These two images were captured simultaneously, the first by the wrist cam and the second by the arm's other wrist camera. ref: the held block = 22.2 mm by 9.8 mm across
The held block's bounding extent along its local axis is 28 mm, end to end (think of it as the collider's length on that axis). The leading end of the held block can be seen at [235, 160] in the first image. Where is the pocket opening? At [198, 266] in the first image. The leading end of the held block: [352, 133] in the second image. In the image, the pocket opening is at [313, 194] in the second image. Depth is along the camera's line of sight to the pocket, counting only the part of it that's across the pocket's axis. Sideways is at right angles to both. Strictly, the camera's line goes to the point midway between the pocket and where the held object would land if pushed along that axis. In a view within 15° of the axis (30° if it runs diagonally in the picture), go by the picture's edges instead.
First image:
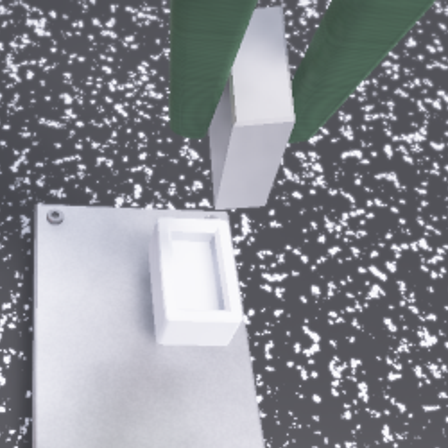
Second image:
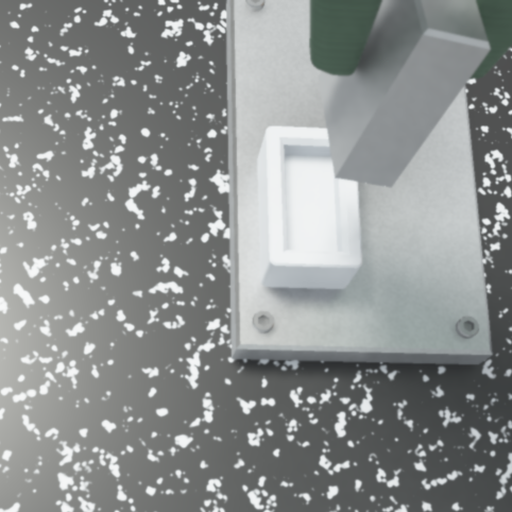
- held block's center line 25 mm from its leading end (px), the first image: [255, 73]
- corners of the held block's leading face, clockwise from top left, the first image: [210, 117], [252, 114], [261, 205], [217, 208]
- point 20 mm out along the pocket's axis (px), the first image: [222, 209]
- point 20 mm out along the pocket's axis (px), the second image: [340, 137]
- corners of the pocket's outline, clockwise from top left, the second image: [284, 141], [338, 143], [343, 249], [288, 247]
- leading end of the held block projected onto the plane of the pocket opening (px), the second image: [311, 216]
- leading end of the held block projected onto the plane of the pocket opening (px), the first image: [198, 250]
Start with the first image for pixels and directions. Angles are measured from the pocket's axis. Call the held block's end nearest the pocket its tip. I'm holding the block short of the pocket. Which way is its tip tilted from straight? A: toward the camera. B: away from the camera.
B
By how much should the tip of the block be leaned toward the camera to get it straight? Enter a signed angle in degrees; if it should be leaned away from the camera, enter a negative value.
16°
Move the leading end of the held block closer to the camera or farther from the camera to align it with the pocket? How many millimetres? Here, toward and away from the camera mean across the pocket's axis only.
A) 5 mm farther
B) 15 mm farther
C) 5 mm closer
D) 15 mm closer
C
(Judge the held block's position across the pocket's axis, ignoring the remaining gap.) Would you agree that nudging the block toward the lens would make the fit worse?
No
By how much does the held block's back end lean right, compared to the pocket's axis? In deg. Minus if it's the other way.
-5
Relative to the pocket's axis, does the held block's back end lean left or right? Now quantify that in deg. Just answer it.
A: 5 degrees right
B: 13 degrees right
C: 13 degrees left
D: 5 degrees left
D
